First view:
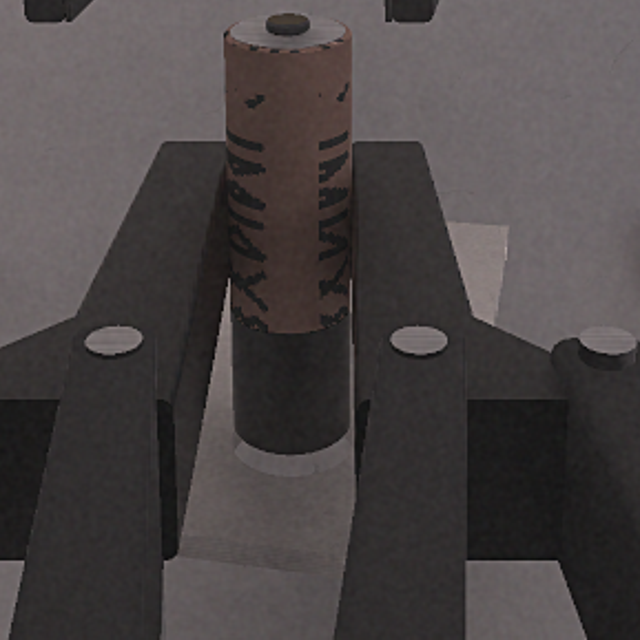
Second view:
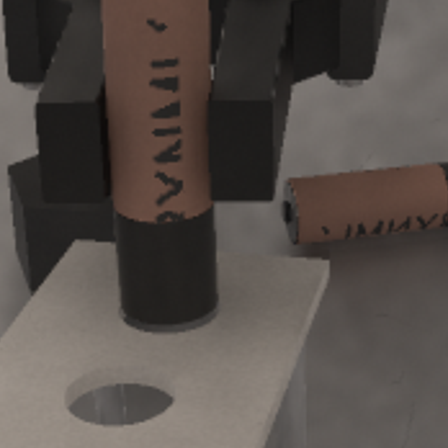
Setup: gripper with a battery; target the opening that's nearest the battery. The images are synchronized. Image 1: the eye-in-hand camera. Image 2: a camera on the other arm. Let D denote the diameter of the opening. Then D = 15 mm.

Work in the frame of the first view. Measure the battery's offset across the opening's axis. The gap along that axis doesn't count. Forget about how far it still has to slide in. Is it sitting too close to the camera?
No
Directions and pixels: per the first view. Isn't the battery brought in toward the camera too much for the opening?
No
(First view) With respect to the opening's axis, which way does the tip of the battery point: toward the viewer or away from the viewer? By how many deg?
0.0°
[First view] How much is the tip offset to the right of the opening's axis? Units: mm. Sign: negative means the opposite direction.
-0.1
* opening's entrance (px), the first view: [293, 438]
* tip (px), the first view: [292, 422]
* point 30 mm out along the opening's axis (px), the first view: [291, 211]
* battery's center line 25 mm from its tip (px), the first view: [290, 234]
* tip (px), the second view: [169, 303]
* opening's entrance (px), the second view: [169, 308]
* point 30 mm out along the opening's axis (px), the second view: [159, 114]
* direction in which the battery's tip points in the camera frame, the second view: [-0.04, 0.90, 0.44]
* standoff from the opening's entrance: 1.4 mm
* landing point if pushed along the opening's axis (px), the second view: [170, 311]
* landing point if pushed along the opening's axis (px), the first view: [292, 432]
